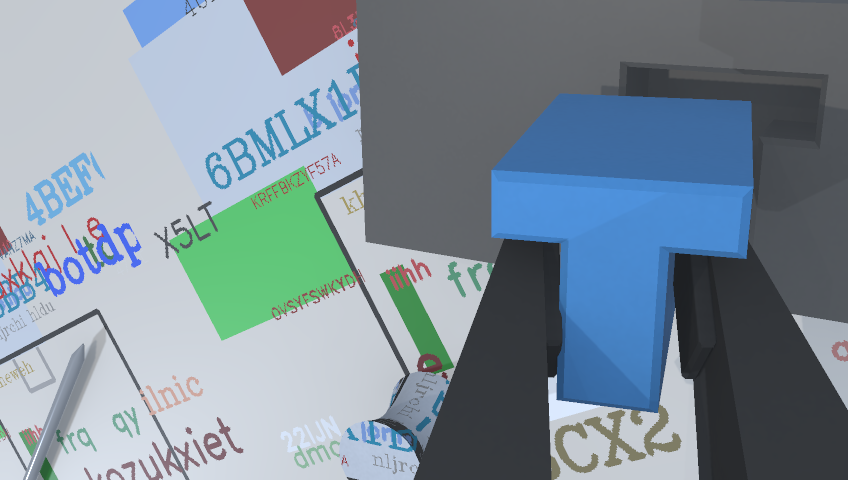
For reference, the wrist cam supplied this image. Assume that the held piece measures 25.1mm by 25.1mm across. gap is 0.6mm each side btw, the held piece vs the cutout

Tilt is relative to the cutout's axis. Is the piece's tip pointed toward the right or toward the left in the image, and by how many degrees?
Toward the left, 11°
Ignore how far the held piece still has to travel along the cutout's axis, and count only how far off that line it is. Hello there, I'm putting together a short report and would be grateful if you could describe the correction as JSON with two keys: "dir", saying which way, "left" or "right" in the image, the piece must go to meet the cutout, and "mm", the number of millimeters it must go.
{"dir": "right", "mm": 7.0}
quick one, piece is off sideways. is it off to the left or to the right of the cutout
to the left
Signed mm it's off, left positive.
7.0 mm
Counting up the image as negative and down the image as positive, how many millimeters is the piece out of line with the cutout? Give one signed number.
+1.9 mm
